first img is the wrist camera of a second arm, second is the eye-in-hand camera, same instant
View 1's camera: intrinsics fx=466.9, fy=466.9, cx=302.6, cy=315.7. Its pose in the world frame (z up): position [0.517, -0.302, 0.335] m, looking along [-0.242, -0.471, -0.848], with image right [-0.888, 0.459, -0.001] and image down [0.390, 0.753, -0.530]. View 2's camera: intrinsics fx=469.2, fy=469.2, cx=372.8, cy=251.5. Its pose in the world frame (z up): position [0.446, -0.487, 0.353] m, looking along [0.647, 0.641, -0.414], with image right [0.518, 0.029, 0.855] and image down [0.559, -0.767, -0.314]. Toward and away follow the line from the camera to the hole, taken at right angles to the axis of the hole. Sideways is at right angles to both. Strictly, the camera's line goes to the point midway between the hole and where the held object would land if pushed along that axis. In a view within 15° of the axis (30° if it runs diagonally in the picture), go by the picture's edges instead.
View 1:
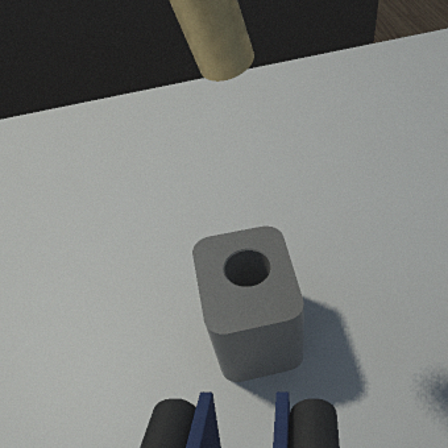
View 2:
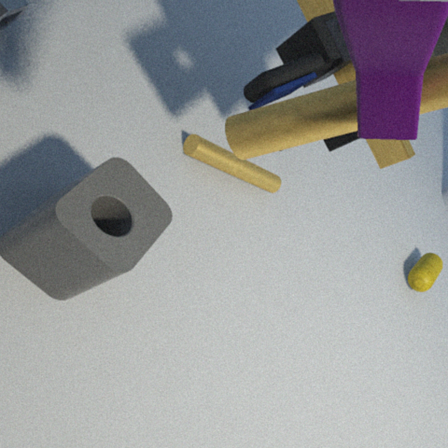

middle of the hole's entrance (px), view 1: [247, 267]
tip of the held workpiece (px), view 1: [226, 62]
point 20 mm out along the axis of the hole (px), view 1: [239, 219]
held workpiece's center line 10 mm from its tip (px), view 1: [207, 10]
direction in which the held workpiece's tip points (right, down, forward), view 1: [0.20, 0.45, 0.87]
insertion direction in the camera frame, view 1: [0.00, 0.53, 0.85]
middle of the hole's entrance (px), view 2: [113, 215]
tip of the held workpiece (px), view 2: [237, 138]
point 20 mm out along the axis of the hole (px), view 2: [155, 192]
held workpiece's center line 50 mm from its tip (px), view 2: [431, 85]
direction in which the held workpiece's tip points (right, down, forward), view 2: [-0.95, 0.17, 0.28]
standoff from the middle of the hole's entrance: 58 mm
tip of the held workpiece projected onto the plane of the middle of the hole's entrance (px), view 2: [97, 217]
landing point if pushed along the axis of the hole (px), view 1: [253, 253]

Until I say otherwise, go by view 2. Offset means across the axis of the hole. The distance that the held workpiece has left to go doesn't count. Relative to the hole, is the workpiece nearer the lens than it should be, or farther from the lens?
Nearer

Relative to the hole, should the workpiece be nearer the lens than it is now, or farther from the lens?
Farther

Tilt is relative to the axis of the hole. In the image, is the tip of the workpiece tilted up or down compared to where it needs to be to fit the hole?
up

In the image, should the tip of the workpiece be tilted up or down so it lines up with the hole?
down

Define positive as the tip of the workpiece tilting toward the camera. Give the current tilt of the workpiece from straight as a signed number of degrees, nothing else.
4

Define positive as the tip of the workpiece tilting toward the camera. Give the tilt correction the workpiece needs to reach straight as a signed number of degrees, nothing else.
-4

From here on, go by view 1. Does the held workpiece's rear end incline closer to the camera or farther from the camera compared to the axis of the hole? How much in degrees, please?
closer, 3 deg

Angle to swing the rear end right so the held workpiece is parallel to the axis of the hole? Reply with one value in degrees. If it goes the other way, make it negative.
12

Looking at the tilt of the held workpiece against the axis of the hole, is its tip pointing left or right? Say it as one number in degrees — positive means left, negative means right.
-12
